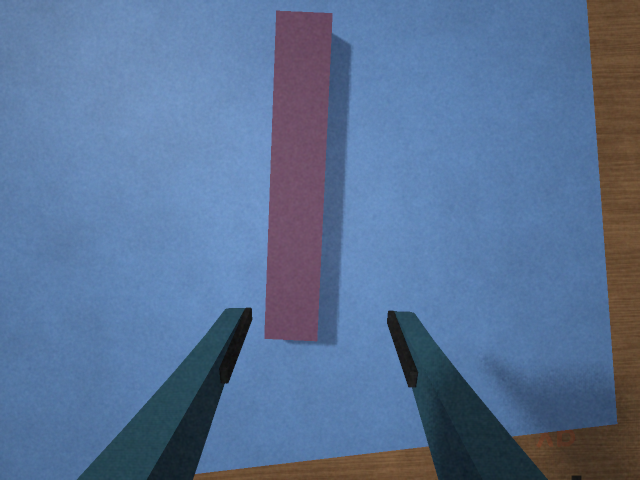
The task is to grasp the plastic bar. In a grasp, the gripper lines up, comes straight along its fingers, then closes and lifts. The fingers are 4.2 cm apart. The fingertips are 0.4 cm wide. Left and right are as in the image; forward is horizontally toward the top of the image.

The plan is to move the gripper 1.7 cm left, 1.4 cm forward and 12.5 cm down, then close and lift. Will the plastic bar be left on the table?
No.

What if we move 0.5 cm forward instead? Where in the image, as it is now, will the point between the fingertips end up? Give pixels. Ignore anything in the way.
[319, 297]

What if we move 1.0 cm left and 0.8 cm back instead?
[286, 340]

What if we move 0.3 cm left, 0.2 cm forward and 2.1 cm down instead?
[312, 292]

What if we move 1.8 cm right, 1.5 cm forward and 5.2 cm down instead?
[358, 251]

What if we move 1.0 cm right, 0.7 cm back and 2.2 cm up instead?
[358, 367]

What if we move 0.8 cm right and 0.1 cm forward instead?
[346, 312]

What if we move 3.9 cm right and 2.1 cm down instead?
[424, 298]
